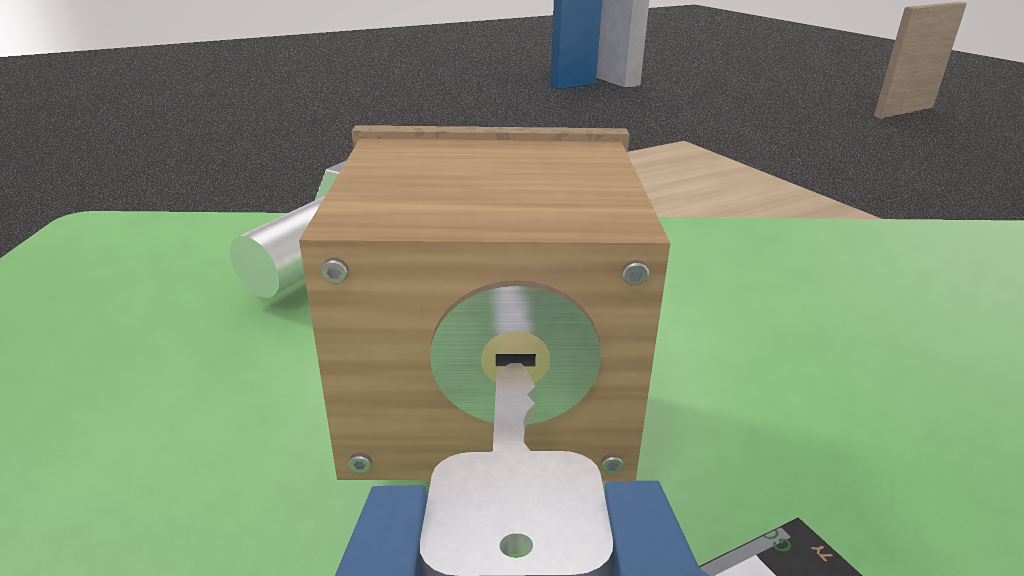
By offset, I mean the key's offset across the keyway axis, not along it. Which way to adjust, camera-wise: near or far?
Near.

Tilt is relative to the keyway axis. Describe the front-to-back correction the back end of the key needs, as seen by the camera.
Leaning away from the camera
